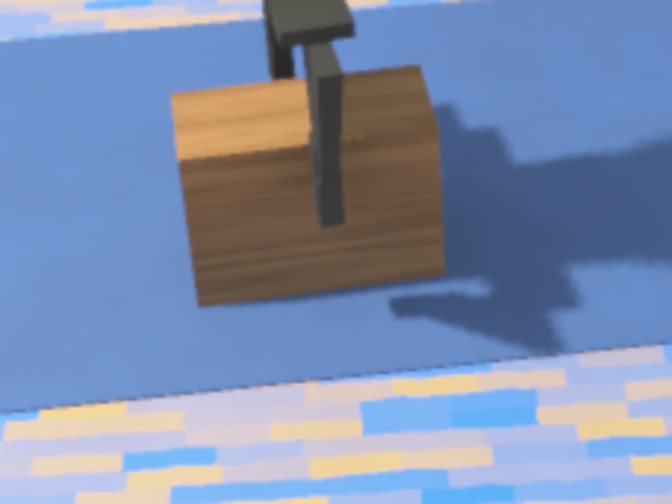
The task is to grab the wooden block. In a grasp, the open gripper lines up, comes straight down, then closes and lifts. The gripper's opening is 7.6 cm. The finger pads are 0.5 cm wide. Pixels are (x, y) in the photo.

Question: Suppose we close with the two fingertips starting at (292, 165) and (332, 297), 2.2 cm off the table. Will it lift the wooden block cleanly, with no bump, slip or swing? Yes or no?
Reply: Yes
